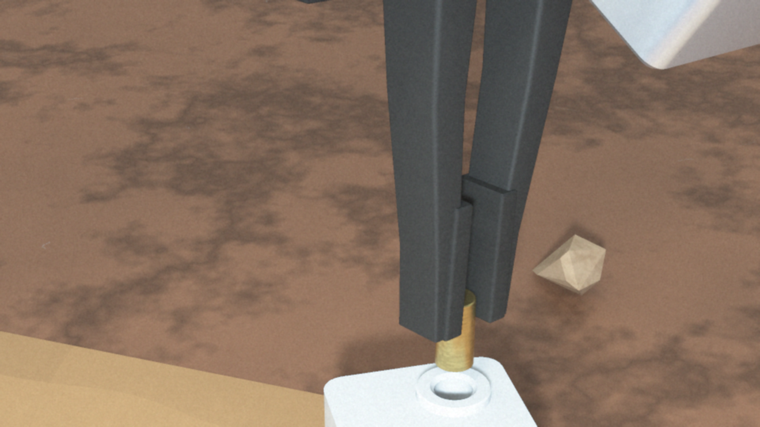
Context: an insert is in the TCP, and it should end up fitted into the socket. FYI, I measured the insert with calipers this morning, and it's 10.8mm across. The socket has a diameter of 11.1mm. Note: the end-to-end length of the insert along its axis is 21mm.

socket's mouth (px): (453,386)
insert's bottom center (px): (454,361)
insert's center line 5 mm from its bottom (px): (454,346)
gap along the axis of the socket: 8.5 mm
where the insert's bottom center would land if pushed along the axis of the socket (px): (453,386)

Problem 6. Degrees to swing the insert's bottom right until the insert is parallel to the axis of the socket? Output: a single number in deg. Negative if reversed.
0

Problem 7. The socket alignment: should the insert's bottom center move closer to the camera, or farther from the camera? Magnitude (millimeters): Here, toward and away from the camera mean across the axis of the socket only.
0.0 mm
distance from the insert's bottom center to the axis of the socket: 0.0 mm
